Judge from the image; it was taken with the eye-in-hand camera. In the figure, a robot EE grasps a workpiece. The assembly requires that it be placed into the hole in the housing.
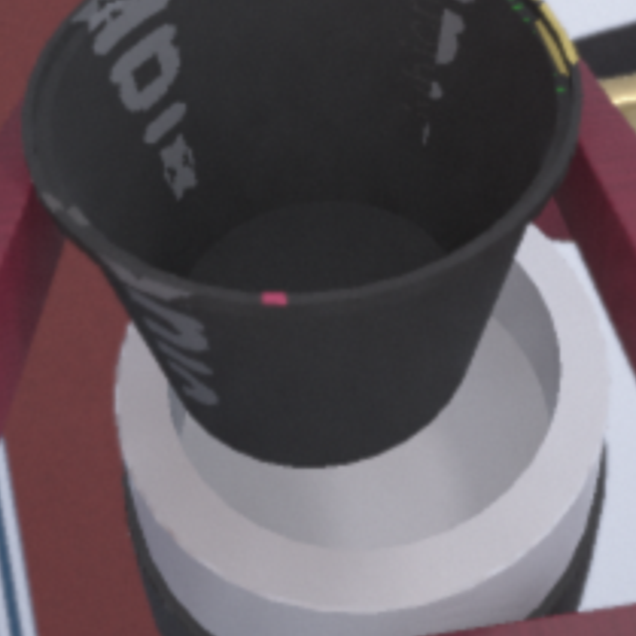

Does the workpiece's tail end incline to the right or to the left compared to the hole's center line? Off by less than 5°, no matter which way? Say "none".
none

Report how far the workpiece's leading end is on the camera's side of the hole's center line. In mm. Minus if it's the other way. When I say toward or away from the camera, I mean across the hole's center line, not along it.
-1

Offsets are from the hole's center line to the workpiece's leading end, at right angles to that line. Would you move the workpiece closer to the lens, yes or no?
Yes

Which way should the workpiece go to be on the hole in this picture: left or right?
right

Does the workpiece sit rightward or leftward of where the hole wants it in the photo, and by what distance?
Leftward, 6 mm

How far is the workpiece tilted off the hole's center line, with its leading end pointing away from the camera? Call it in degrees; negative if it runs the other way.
0
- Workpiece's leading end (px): [321, 319]
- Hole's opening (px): [365, 350]
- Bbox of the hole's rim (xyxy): [167, 201, 560, 548]
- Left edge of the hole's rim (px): [167, 364]
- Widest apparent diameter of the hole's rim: 394 px
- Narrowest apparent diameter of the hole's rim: 347 px
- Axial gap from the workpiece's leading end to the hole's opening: 6 mm
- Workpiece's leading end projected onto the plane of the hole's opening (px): [323, 347]
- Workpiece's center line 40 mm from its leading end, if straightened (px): [308, 90]
